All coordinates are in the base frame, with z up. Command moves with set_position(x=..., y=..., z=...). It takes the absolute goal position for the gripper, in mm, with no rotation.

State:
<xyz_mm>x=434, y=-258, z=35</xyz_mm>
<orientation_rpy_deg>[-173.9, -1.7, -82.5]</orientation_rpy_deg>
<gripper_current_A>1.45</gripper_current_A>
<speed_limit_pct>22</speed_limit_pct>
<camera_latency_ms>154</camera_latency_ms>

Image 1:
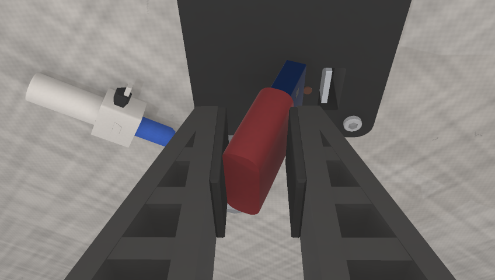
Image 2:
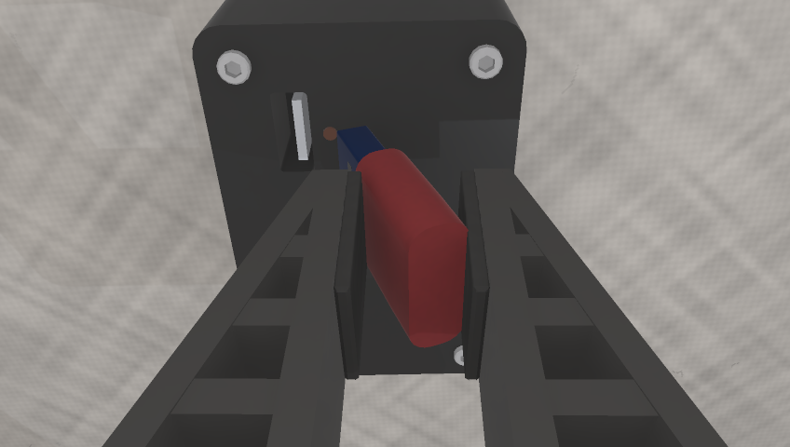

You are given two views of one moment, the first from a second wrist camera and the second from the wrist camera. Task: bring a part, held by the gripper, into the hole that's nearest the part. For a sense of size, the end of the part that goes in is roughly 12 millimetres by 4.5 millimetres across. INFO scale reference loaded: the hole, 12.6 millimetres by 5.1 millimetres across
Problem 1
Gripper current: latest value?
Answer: 1.45 A
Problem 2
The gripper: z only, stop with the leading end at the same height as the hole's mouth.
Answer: set_position(x=434, y=-258, z=32)
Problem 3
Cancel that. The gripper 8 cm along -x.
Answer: set_position(x=354, y=-258, z=35)
